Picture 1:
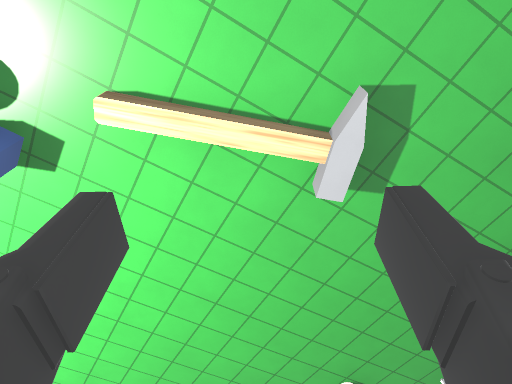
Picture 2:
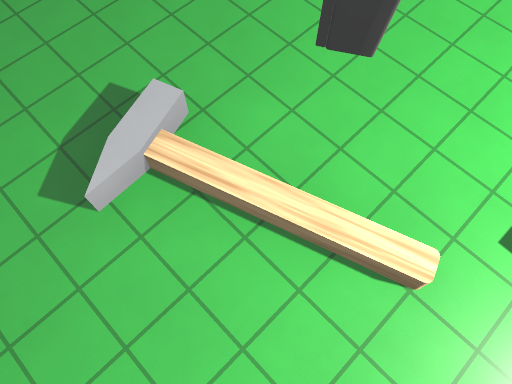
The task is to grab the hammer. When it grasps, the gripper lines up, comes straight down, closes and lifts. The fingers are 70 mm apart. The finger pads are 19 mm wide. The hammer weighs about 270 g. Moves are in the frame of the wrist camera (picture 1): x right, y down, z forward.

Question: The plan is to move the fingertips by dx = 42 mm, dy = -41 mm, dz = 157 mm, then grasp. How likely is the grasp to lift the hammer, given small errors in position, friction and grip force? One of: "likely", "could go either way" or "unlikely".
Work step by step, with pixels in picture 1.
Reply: Open fingertips: [262, 148] and [355, 146]
Their height above the table: 10 mm
Way in: a finger hits the hammer at [362, 140].
Answer: unlikely
